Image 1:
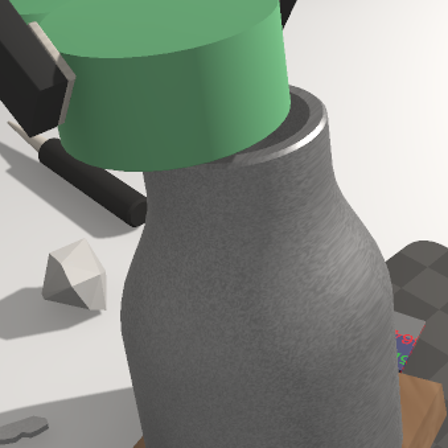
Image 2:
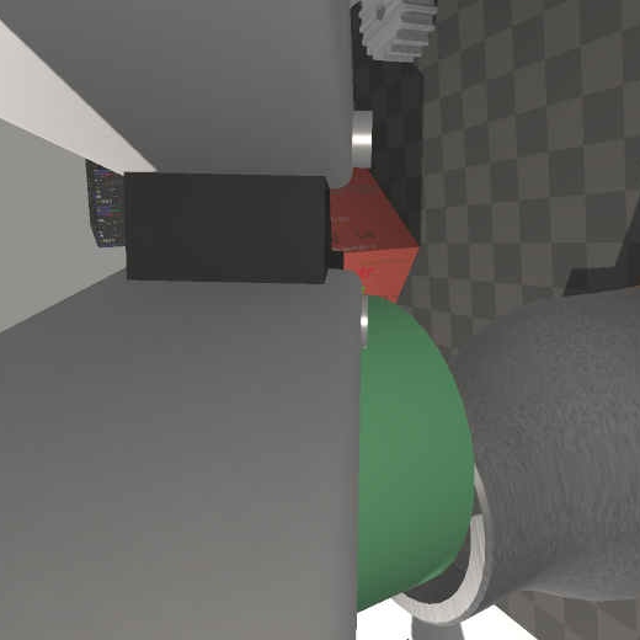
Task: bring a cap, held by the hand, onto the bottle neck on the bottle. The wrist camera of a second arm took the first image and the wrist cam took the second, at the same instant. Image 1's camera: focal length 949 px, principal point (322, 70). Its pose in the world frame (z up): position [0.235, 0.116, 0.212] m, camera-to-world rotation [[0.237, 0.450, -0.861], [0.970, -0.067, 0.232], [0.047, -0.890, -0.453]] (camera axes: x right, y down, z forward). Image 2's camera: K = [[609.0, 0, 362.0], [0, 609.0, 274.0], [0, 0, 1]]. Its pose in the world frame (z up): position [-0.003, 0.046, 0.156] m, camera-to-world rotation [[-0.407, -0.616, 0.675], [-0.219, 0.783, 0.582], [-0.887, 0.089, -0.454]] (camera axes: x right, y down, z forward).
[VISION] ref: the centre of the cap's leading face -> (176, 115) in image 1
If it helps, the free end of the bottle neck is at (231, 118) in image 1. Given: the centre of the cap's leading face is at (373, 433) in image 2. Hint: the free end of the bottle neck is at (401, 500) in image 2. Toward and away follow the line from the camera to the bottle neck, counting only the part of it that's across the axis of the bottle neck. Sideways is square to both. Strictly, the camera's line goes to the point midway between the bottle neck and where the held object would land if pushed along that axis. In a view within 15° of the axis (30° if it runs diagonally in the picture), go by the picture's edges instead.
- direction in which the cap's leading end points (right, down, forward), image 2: [0.81, -0.06, 0.58]
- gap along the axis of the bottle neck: 6.9 mm
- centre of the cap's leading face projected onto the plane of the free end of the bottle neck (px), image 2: (402, 425)
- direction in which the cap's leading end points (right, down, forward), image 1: [0.09, 0.92, 0.39]
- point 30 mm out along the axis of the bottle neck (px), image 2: (256, 551)
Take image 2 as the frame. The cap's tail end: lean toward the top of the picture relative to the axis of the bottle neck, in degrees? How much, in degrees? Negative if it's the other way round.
0
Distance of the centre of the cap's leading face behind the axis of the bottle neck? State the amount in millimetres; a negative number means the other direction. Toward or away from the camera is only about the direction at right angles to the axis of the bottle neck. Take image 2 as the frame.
-7.5
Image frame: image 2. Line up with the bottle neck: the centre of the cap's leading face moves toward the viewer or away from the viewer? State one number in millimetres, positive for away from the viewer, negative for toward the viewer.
7.5
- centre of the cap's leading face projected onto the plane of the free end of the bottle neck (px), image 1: (181, 143)
